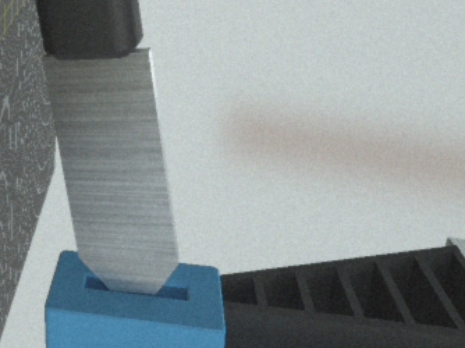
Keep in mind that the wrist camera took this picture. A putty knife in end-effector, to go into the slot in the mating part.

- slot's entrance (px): [135, 286]
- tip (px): [133, 289]
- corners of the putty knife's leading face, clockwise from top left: [111, 285], [156, 289], [155, 294], [110, 290]
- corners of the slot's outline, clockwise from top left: [86, 274], [186, 286], [186, 298], [84, 286]
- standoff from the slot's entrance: 2.5 mm
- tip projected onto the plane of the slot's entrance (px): [133, 300]

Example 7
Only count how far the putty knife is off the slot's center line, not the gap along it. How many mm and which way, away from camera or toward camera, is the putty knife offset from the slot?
3.9 mm toward the camera.

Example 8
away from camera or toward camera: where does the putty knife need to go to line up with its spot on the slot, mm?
away from camera, 3.9 mm

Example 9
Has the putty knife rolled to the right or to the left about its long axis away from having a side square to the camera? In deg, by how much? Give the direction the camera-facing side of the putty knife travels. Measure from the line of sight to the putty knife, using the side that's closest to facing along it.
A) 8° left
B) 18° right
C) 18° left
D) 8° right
C

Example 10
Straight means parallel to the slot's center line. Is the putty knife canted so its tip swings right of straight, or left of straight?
Right

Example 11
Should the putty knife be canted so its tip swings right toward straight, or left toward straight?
Left

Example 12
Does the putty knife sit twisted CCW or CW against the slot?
It sits twisted 7° CW.

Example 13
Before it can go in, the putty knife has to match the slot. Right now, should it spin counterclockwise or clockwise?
counterclockwise
